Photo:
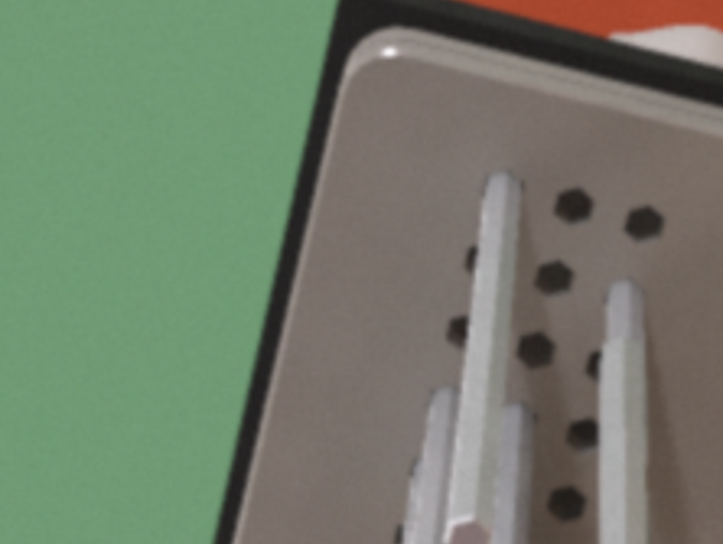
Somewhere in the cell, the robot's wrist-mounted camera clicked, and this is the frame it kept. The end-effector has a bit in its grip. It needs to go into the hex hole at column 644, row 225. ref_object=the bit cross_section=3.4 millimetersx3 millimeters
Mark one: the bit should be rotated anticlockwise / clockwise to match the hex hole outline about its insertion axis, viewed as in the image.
clockwise
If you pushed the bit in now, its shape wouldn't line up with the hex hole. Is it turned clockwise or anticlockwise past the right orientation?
It's turned anticlockwise past it.
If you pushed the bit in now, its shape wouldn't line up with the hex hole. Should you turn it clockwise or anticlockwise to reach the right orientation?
Turn it clockwise.
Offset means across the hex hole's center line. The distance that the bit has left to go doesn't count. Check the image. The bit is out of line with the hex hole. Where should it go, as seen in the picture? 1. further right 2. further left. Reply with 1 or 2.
1
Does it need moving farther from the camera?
Yes.
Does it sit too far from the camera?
No.
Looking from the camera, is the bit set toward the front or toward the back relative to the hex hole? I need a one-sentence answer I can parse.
It is set toward the front.
